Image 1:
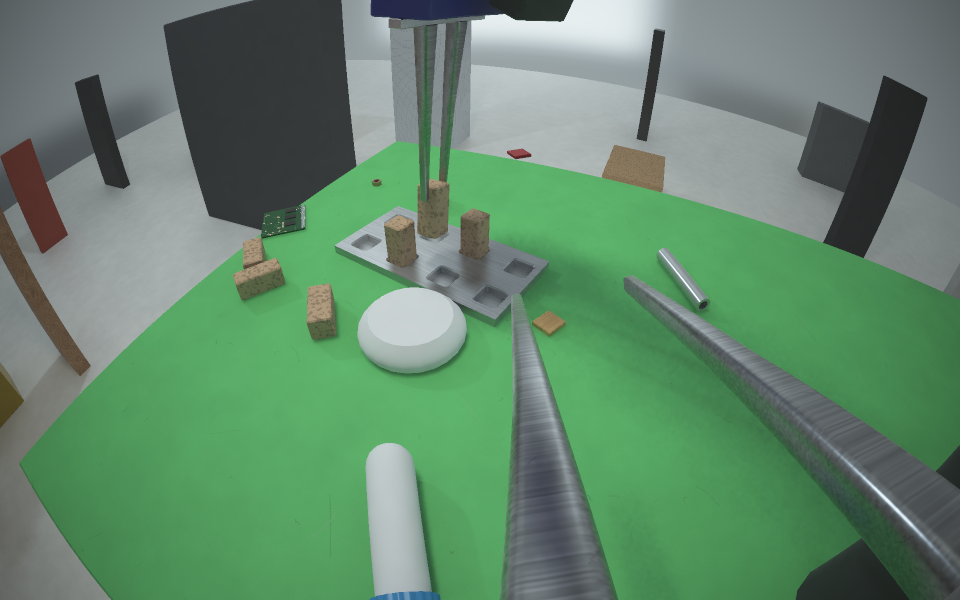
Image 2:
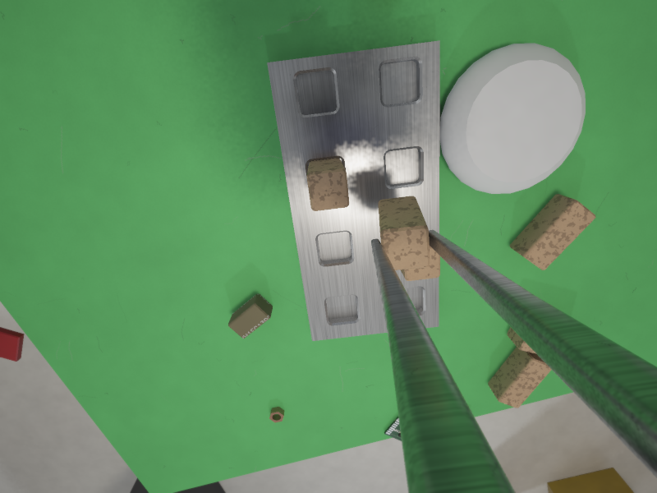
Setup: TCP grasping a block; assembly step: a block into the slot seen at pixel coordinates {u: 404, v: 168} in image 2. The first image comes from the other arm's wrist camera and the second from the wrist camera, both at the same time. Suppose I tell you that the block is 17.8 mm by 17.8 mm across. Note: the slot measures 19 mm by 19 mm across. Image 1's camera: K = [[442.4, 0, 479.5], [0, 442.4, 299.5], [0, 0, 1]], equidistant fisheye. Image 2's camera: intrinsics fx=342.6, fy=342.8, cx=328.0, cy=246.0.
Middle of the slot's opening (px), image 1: [443, 275]
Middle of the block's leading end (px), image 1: [432, 233]
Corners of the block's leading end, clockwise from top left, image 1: [417, 234], [430, 227], [447, 232], [435, 239]
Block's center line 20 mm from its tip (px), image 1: [433, 208]
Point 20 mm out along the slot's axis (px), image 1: [442, 254]
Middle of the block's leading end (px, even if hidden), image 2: [398, 214]
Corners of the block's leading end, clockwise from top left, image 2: [379, 201], [413, 196], [415, 228], [383, 231]
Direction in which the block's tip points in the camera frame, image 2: [0.11, -0.42, 0.90]
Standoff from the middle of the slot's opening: 26.9 mm
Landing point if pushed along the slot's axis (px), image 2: [387, 201]
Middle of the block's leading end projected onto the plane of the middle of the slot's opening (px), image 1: [434, 262]
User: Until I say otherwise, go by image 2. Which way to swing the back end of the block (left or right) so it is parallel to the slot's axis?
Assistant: Right
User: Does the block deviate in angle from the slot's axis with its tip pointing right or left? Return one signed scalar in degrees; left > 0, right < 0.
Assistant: -8
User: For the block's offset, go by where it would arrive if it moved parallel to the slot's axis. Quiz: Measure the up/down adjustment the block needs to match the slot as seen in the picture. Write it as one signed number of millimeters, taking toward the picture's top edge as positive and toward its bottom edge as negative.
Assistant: +18.1 mm
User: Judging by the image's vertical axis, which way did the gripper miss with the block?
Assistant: Down
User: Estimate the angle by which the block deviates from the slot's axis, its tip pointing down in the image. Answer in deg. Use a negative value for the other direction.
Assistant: -4
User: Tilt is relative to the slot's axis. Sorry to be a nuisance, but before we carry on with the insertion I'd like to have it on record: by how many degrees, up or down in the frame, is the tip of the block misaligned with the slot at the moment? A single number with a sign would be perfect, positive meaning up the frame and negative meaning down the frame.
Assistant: +4°
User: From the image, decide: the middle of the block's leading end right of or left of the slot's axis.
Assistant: Left
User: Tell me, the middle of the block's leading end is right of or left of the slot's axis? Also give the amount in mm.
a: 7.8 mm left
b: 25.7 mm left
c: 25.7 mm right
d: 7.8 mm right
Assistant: a
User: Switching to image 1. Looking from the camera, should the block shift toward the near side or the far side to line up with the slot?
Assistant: Near side
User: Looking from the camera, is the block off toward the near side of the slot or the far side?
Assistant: Far side
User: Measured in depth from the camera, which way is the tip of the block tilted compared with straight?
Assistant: Toward the camera
